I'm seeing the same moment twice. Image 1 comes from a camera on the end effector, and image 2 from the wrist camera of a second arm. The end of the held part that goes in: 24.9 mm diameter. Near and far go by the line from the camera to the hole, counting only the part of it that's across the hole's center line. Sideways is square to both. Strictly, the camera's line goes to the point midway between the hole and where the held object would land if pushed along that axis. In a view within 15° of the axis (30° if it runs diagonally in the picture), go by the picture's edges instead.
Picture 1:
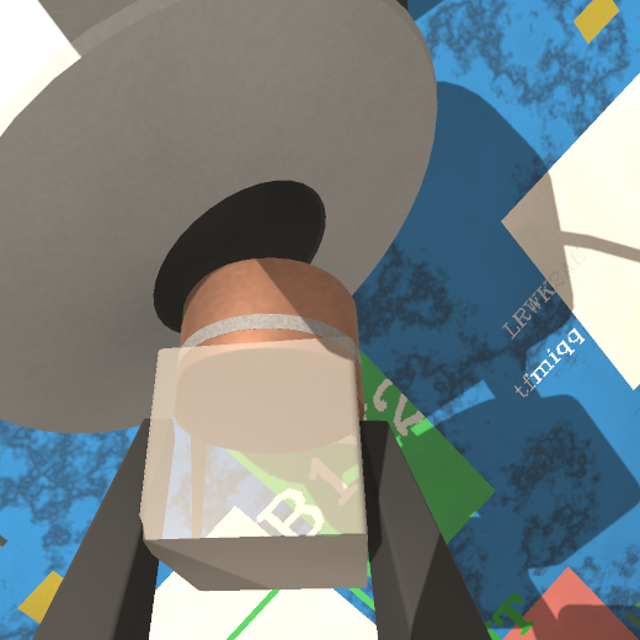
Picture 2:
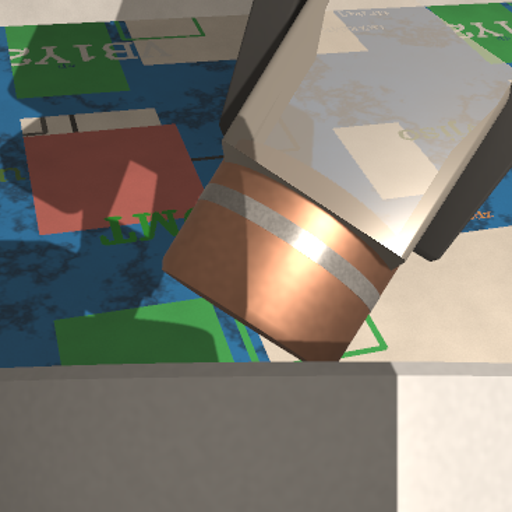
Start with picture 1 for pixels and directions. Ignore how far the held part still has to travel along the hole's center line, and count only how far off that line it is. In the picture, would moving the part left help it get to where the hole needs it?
No
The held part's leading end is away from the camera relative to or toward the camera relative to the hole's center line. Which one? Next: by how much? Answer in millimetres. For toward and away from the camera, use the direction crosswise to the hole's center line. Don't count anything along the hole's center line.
2.4 mm away
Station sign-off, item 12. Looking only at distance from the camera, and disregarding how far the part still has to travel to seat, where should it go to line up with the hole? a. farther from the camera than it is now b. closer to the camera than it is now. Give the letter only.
b
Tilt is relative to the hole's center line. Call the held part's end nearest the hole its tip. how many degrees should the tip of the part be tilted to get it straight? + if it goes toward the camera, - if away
+13°
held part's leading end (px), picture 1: [270, 310]
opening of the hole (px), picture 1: [244, 264]
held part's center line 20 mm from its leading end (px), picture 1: [269, 437]
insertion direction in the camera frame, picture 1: [-0.54, -0.73, 0.42]
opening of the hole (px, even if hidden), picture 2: [240, 382]
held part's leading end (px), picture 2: [244, 322]
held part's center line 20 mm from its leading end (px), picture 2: [331, 183]
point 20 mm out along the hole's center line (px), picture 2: [239, 215]
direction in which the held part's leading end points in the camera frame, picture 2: [-0.53, 0.84, 0.06]
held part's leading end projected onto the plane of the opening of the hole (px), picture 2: [245, 382]
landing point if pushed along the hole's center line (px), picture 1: [243, 276]
